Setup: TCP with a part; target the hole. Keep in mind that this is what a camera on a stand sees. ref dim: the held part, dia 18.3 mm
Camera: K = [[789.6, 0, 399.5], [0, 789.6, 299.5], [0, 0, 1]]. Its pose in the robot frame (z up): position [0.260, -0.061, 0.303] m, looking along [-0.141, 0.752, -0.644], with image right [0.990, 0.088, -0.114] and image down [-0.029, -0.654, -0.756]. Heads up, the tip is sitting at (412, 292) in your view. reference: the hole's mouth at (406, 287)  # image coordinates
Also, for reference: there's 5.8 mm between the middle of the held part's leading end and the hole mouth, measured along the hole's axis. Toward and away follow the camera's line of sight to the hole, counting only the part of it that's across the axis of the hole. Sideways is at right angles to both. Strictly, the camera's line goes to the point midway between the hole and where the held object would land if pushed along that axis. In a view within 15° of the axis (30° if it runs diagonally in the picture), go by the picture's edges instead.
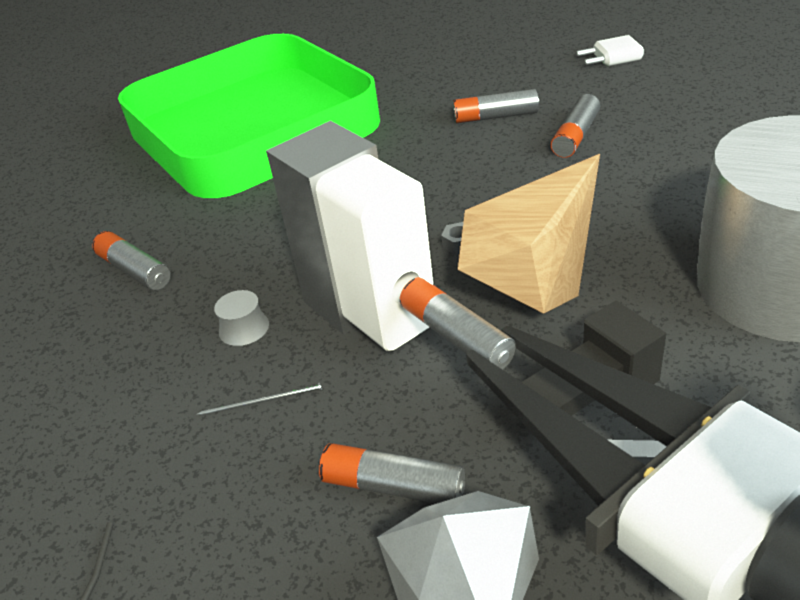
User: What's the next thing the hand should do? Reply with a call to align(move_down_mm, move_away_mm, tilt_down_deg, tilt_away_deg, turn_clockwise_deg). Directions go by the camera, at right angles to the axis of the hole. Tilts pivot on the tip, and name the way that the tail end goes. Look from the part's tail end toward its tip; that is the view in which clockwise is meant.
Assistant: align(-0.2, 0.0, 0, 0, 0)

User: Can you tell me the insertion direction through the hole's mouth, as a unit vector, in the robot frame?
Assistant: [-0.69, 0.72, 0.00]

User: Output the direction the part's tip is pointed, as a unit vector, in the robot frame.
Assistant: [-0.69, 0.72, 0.00]

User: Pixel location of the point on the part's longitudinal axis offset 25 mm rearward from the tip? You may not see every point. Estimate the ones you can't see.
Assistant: (445, 315)

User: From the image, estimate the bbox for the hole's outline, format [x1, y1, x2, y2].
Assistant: [391, 271, 420, 303]

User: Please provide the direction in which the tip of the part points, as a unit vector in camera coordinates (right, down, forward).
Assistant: [-0.62, -0.45, 0.64]

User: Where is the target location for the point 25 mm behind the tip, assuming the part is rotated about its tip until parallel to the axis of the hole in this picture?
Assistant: (445, 315)

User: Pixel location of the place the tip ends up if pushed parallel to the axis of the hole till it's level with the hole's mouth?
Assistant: (405, 287)
